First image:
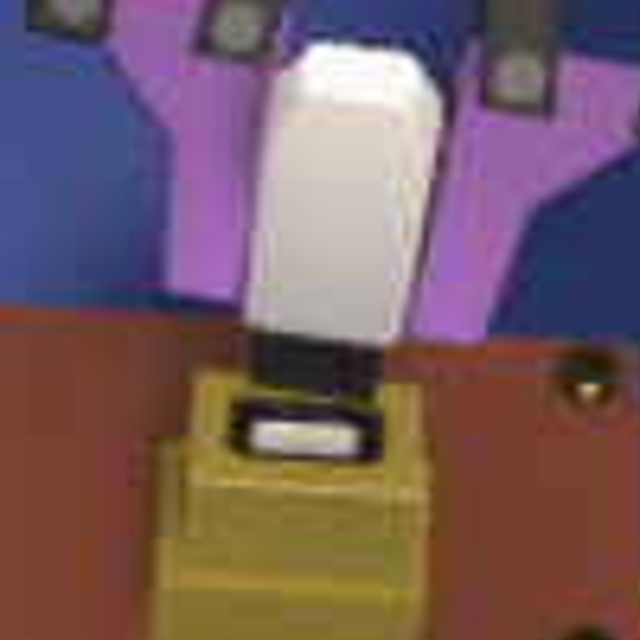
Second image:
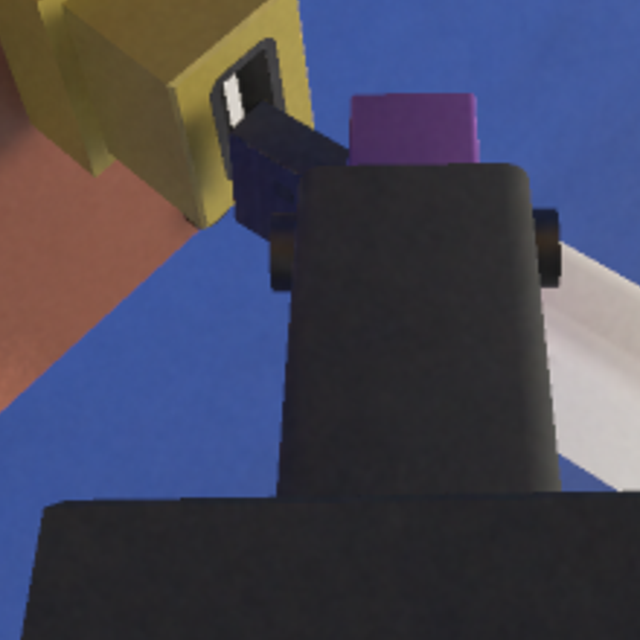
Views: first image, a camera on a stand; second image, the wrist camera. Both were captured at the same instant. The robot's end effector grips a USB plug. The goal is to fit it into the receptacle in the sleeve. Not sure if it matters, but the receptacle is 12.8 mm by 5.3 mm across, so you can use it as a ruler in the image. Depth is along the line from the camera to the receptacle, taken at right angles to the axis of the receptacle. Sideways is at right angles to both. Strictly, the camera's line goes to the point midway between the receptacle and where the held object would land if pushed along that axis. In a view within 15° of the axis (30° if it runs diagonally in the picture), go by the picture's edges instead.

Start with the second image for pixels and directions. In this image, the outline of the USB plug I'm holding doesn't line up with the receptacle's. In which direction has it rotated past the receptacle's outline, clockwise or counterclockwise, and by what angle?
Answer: Clockwise, 6°.
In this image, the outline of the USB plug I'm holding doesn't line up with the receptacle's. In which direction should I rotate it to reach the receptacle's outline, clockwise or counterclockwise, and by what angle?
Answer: Counterclockwise, 6°.
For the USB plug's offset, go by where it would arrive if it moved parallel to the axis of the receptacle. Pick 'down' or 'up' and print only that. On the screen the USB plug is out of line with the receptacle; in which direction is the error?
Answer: down
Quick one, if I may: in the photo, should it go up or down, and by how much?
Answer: Up, 3.4 mm
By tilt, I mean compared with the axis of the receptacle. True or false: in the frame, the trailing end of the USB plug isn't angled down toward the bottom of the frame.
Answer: True
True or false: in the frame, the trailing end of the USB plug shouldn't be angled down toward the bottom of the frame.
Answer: False
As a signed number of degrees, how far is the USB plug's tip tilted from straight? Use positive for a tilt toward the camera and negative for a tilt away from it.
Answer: +3°
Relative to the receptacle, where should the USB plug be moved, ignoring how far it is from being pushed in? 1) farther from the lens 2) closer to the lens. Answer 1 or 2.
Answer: 1
